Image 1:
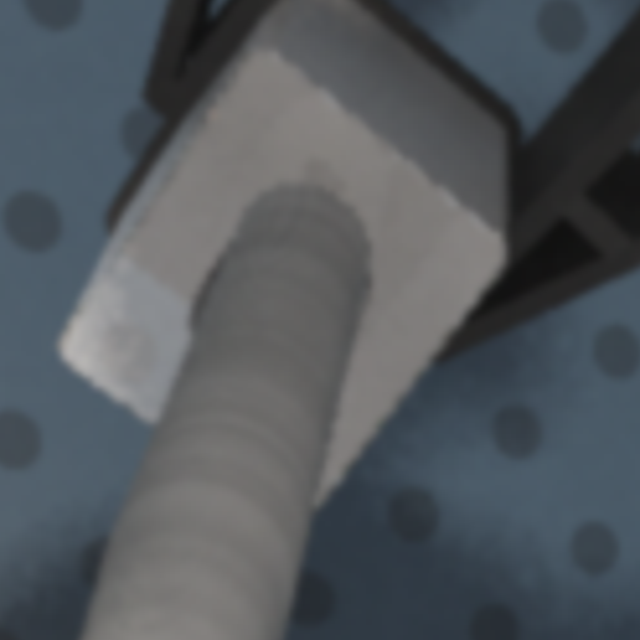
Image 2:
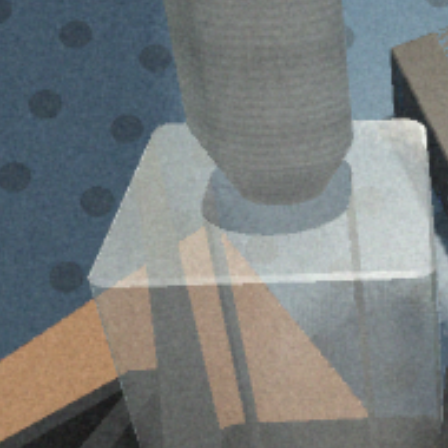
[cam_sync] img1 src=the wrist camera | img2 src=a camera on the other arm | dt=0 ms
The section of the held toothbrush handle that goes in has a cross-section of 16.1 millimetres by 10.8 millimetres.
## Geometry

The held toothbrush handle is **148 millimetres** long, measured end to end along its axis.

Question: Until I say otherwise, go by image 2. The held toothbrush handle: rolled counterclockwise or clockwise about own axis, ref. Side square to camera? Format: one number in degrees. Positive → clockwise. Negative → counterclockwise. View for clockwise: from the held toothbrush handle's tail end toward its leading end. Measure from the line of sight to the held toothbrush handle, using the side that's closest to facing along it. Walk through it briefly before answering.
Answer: Across its leading end, its midline runs from (235, 188) to (315, 175)
Square to the camera, that would run from (233, 184) to (317, 179)
So it's rolled about 15° counterclockwise
Answer: -15
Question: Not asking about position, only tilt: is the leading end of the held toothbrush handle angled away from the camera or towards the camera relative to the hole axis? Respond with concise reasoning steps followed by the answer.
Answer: Leading end at (275, 181)
10 mm back along its center line: (257, 45)
If it were straight, that would be at (255, 47)
The difference has a component of 1.5 px away from the camera
At about 4.39 px/mm, that's 1.5 / 4.39 = 0.3 mm
Its tail end leans asin(0.3 / 10) = 2° that way, so its leading end points towards the camera
Answer: Towards
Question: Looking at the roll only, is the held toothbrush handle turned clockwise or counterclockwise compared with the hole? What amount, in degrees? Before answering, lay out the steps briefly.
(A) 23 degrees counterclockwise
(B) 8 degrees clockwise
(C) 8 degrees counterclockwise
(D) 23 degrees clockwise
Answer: Across its leading end, its midline runs from (235, 188) to (315, 175)
Matched to the hole, that would run from (233, 182) to (317, 181)
So it's rolled about 23° counterclockwise
Answer: A
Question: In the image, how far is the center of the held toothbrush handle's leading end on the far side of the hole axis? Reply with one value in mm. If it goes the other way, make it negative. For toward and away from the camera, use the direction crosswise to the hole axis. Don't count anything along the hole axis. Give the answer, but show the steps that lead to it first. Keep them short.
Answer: Image 2: leading end at (275, 181), hole at (279, 187)
Image 1: leading end at (300, 271), hole at (279, 303)
Let g be the gap along the axis, d the offset away from image 2's camera, and s the offset to the right in image 2
s ≈ -0.2 mm
In image 2 it looks 0.5 mm out along the axis: 0.92 g + 0.4 d = 0.5
In image 1 it looks -2.8 mm out along the axis: 0.31 g + 0.93 d - 0.19 s = -2.8
Solving: g = 2.2 mm, d = -3.8 mm
Answer: -3.8
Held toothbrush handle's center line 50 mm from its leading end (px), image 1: (216, 536)
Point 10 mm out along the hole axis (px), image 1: (268, 344)
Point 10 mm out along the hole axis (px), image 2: (260, 61)
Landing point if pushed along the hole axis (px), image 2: (279, 207)
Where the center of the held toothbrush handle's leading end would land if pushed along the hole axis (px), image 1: (302, 263)
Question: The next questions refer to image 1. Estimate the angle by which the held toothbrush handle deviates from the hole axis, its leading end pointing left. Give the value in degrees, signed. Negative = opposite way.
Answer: -1
